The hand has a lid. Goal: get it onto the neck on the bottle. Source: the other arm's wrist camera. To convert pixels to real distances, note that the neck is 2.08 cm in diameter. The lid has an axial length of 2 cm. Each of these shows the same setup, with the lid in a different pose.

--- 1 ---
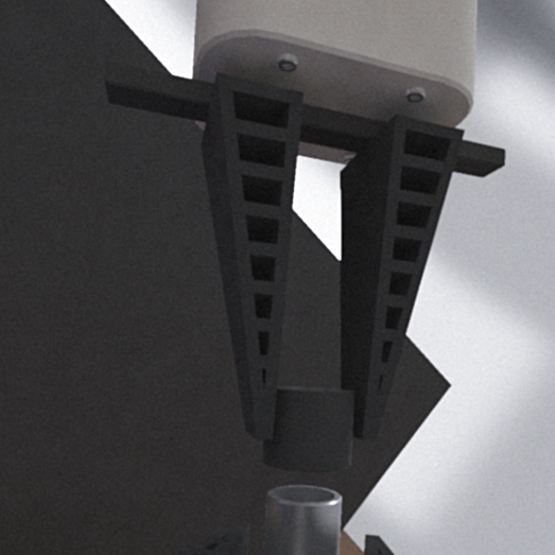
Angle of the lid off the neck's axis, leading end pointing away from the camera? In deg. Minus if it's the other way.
0.0

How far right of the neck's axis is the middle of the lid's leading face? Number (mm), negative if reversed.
0.2

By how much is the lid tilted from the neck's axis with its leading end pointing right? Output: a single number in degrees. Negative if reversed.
-0.1
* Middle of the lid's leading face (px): (306, 462)
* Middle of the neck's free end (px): (304, 494)
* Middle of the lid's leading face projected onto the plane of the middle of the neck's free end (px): (304, 494)

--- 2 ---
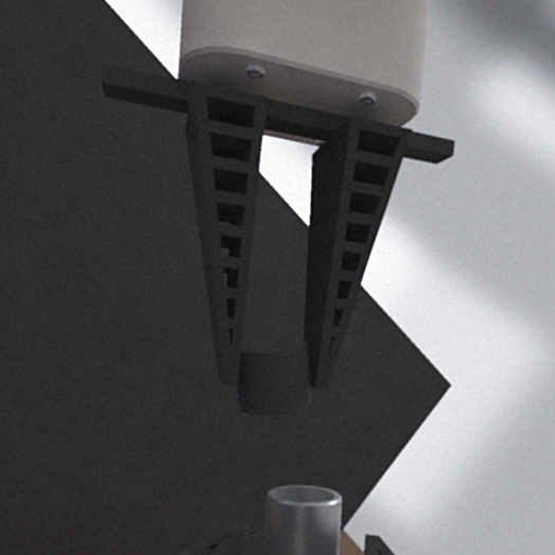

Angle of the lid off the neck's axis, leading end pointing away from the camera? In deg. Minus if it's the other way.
12.3

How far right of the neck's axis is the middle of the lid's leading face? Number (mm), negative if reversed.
-10.4

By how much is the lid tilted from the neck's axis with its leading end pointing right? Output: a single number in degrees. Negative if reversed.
7.1
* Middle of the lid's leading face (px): (275, 404)
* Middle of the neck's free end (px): (304, 494)
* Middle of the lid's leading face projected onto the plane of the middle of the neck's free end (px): (271, 468)

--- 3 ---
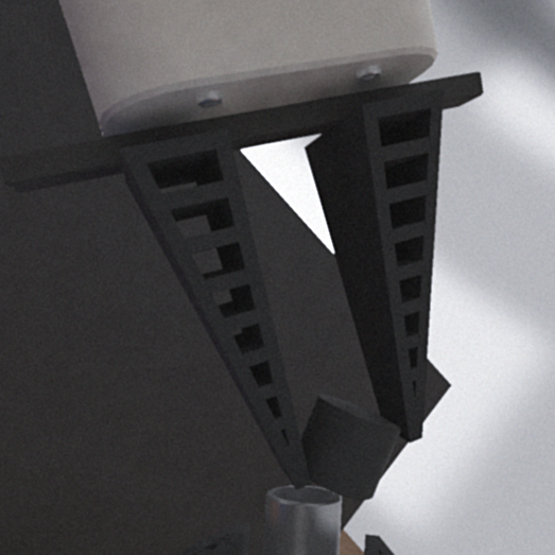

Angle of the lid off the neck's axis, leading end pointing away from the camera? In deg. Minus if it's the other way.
3.7

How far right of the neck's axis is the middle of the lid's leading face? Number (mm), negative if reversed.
7.6

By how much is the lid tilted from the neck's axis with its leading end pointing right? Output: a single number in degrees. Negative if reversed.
-19.1
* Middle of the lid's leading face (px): (332, 478)
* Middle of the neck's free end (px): (304, 494)
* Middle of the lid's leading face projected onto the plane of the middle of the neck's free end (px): (331, 493)

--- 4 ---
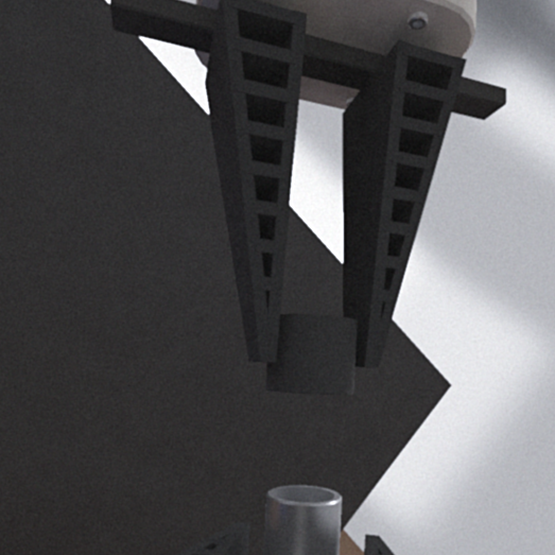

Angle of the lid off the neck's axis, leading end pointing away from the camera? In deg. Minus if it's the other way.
0.0

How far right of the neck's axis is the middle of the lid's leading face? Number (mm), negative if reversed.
0.0

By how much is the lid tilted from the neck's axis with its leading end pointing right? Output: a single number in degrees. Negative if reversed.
0.0
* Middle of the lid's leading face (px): (309, 391)
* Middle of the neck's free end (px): (304, 494)
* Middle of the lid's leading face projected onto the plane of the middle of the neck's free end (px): (304, 494)

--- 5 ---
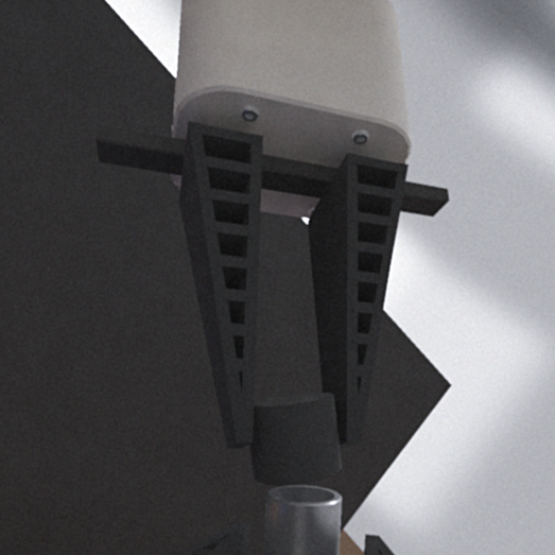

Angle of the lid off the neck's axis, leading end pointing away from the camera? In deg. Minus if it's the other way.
2.8

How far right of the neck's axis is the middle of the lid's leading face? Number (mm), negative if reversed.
-2.2

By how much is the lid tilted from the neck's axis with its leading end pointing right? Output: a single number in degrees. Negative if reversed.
9.3
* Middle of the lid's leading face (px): (297, 471)
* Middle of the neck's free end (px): (304, 494)
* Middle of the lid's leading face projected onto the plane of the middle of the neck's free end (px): (296, 492)

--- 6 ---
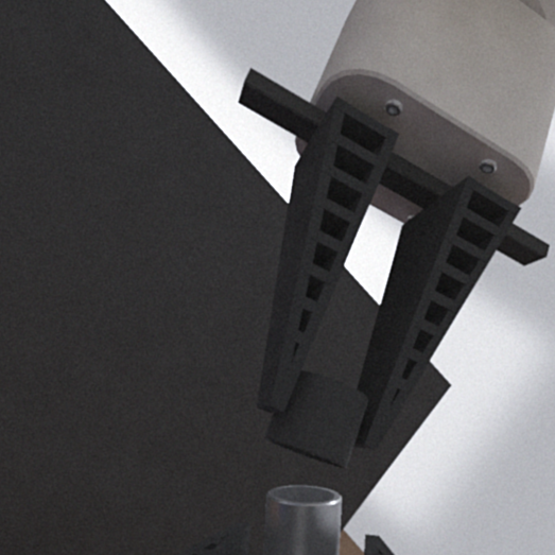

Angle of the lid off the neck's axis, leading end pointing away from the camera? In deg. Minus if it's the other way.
-12.9

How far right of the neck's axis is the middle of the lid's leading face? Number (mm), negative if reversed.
-0.5

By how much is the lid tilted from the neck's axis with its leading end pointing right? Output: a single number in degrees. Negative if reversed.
-16.9
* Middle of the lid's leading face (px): (304, 453)
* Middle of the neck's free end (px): (304, 494)
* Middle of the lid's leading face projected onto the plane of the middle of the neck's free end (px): (302, 491)

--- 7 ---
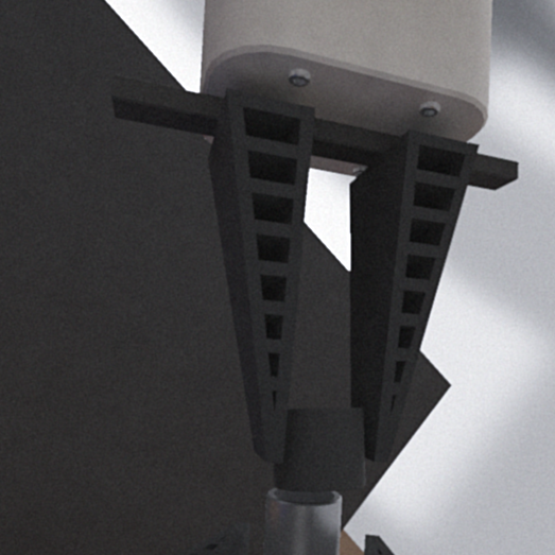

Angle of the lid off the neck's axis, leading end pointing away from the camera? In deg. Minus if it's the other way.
-5.7

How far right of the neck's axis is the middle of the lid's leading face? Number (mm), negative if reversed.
4.0

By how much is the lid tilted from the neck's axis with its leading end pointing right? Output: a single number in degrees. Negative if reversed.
3.9
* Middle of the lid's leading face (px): (319, 485)
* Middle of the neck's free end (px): (304, 494)
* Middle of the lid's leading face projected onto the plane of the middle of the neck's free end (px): (318, 498)

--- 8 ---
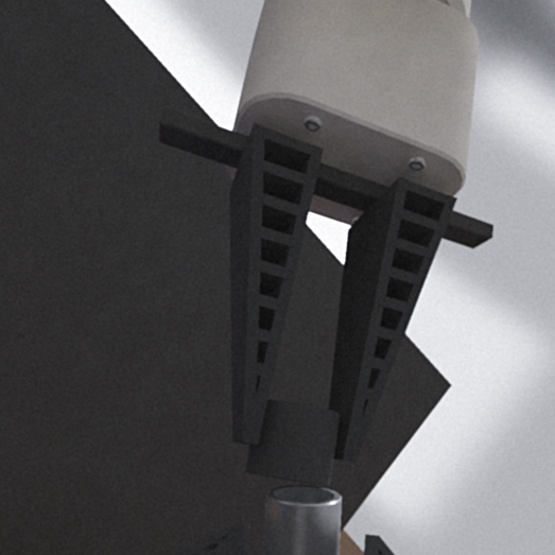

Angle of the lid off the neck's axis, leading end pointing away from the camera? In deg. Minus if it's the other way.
-11.2

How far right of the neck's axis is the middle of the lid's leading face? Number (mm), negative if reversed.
-5.1

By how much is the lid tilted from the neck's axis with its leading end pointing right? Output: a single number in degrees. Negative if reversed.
-6.8
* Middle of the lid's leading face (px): (286, 478)
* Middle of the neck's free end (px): (304, 494)
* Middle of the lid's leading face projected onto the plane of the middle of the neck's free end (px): (286, 489)
